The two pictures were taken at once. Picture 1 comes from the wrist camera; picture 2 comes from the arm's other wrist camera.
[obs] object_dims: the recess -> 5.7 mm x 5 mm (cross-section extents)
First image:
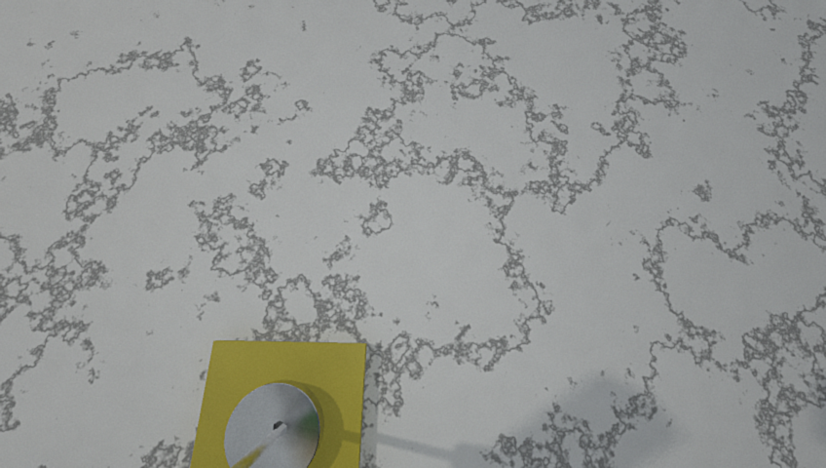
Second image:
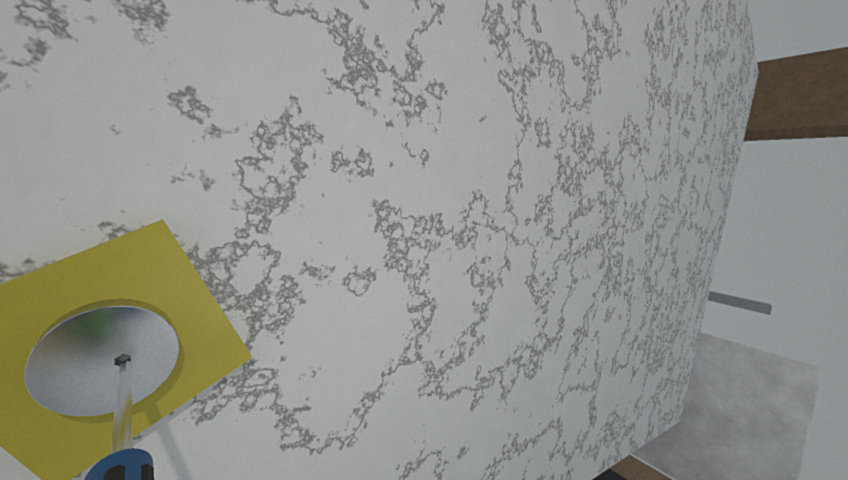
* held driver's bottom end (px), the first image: (282, 428)
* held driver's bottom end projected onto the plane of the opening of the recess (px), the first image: (283, 427)
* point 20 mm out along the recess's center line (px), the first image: (263, 441)
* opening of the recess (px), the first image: (278, 427)
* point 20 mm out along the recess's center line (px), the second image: (121, 383)
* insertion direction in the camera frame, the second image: [-0.64, -0.14, 0.76]
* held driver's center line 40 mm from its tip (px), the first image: (248, 460)
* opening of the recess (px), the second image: (122, 360)

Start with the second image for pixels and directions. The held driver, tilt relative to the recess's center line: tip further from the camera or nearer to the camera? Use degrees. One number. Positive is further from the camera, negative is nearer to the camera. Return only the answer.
0

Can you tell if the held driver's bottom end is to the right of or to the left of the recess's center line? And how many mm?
right, 1 mm

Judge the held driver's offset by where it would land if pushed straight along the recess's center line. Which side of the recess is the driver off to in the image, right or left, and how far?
Right, 1 mm
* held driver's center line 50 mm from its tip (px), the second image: (121, 435)
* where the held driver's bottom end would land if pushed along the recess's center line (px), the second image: (126, 364)
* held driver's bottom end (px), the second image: (126, 365)
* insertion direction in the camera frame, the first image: [-0.04, 0.29, 0.96]

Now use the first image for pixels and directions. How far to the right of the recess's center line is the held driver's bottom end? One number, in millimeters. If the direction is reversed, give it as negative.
2

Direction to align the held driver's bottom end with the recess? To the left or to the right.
left
